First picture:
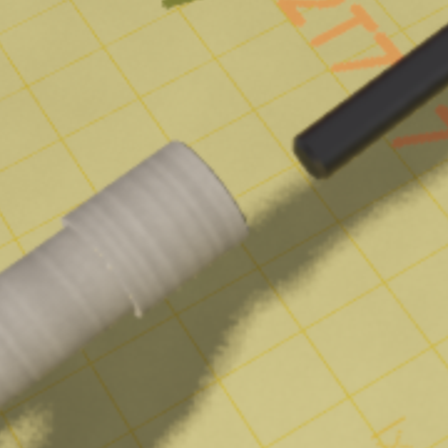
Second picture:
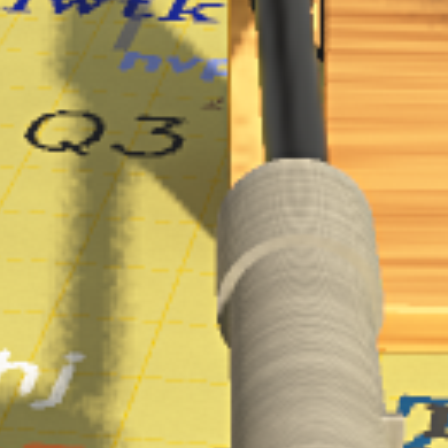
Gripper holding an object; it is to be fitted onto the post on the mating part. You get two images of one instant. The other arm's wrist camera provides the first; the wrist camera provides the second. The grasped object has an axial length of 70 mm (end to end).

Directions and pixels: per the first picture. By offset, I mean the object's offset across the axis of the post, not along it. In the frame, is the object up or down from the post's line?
It's up from the line in the frame.
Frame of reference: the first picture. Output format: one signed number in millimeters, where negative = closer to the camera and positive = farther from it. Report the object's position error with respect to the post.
-3
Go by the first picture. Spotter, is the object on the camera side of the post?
Yes
